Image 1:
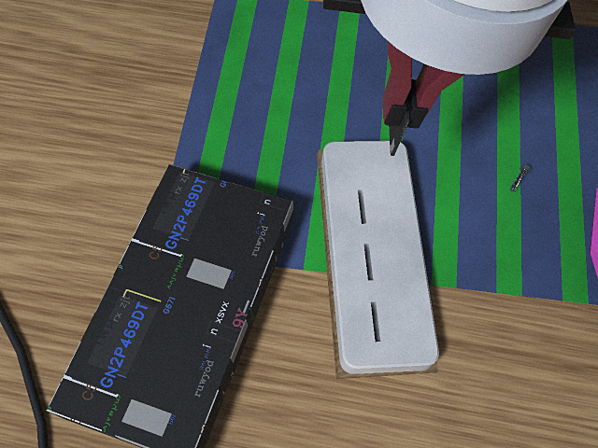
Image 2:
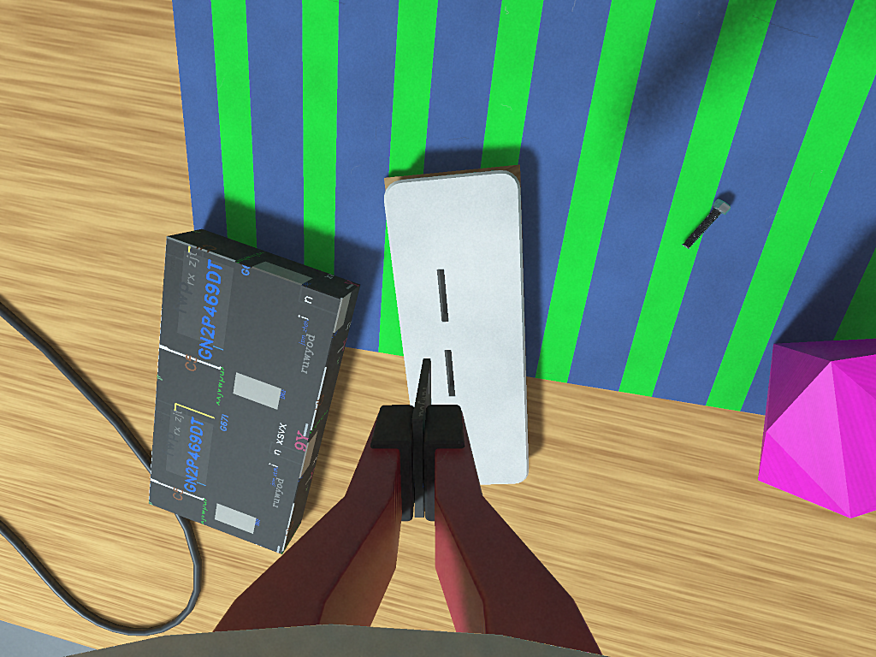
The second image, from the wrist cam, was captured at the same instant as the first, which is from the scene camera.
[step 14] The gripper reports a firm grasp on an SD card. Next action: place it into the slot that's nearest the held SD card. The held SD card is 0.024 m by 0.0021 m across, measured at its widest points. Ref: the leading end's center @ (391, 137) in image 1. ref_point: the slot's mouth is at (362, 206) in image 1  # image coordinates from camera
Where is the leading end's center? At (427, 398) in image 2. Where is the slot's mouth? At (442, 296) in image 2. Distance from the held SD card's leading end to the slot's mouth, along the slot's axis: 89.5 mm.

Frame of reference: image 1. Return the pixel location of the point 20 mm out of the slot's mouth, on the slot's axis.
(366, 192)
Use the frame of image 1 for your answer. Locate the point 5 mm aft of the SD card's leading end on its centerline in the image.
(393, 131)
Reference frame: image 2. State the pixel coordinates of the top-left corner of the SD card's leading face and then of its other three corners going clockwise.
(423, 358), (430, 358), (431, 436), (424, 436)
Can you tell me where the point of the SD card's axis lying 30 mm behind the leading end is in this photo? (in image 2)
(419, 465)
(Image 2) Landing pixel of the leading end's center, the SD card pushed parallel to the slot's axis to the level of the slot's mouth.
(446, 304)
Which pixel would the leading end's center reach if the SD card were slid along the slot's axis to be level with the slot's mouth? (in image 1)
(364, 212)
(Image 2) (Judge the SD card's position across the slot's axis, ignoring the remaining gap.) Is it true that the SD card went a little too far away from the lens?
Yes
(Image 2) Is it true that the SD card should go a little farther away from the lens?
No
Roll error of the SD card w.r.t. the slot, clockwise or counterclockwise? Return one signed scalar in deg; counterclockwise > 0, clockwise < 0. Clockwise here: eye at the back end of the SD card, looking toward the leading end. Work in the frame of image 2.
-5
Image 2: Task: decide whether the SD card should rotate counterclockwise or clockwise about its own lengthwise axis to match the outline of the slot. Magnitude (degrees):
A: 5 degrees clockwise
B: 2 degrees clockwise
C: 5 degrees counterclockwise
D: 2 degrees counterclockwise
C
